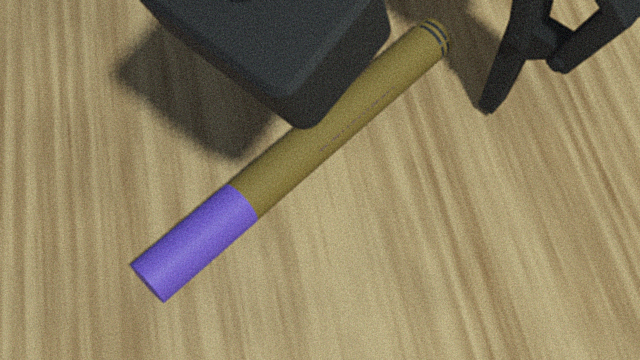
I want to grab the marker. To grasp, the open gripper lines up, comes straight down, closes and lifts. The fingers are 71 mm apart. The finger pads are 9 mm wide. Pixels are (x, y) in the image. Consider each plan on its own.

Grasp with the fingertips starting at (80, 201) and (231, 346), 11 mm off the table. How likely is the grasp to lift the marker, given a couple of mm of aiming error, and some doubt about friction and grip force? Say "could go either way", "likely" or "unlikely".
could go either way

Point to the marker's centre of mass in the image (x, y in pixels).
(304, 149)

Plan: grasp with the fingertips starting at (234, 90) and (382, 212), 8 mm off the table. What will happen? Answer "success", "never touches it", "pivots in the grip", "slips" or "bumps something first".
success

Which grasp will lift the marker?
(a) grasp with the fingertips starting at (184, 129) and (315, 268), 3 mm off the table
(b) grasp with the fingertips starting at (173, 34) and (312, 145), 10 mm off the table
(a)

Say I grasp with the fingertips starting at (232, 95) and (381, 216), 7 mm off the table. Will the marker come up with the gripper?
Yes.

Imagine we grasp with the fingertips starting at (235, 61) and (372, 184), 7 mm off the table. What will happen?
It's held firmly, and lifts cleanly.

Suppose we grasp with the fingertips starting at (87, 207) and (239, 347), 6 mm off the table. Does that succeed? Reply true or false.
true
